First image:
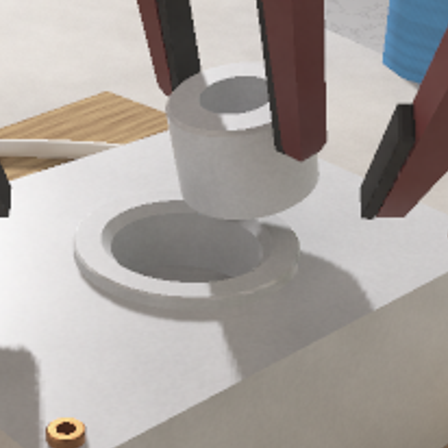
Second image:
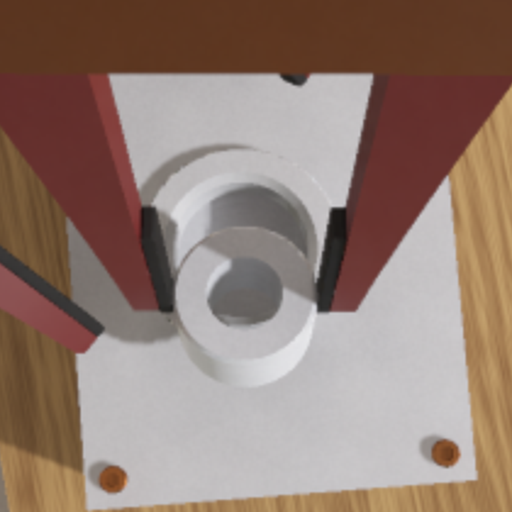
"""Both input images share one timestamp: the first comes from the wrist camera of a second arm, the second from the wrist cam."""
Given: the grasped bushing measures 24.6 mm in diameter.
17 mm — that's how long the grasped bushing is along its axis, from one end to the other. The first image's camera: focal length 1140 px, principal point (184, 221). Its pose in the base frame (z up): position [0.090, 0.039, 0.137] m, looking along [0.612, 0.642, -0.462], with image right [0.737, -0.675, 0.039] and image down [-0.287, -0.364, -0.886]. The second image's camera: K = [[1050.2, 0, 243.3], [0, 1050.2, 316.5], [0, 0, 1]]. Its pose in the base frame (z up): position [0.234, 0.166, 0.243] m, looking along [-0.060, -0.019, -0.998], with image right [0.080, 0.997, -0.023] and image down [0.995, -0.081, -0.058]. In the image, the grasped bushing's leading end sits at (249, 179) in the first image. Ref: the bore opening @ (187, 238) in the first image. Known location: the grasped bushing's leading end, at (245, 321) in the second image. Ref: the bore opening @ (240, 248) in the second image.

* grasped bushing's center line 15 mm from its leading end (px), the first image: (238, 104)
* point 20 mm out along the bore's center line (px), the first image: (192, 130)
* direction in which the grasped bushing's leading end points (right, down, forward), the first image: [0.15, 0.81, 0.57]
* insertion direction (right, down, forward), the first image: [-0.04, 0.89, 0.46]
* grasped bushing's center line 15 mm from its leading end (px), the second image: (244, 296)
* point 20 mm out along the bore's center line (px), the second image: (237, 233)
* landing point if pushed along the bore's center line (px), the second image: (246, 323)
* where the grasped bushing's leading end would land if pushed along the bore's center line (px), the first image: (246, 215)
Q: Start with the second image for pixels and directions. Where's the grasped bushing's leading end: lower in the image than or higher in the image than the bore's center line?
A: lower
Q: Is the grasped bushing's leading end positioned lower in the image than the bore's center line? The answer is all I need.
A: yes
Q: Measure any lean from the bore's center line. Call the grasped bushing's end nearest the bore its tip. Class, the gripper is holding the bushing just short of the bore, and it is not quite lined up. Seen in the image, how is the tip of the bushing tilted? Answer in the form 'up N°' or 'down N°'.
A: down 13°
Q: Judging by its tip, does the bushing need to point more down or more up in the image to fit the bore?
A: up
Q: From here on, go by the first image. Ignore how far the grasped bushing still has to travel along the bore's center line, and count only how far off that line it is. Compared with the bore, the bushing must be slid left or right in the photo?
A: Left
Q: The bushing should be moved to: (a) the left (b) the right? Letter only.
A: a
